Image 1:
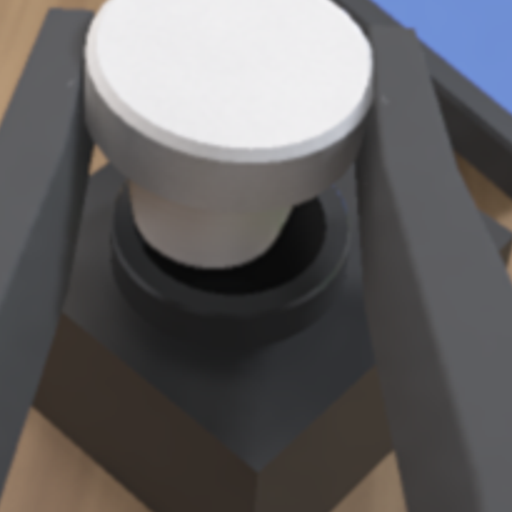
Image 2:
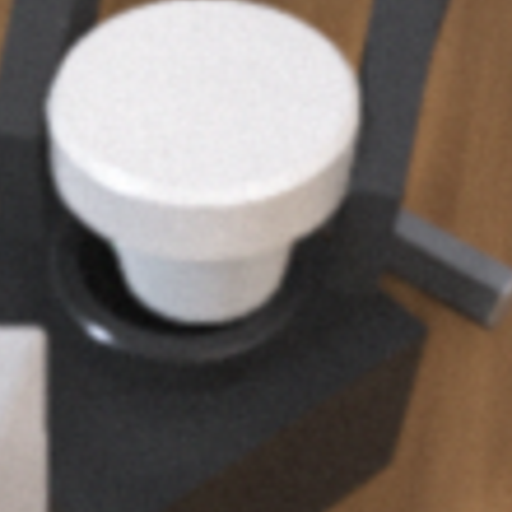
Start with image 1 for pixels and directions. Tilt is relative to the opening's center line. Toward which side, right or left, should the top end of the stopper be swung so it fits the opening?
left
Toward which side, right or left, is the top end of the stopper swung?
right
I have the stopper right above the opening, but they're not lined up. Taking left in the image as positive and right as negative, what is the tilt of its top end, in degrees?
-5°
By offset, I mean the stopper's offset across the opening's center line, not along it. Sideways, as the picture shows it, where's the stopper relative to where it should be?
Too far left
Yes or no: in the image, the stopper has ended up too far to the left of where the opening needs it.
Yes
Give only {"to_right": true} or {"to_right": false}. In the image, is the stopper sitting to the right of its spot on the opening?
{"to_right": false}
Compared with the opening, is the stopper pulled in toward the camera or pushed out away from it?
Pushed out
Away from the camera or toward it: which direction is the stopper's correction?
Toward the camera.
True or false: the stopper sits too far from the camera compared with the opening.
True
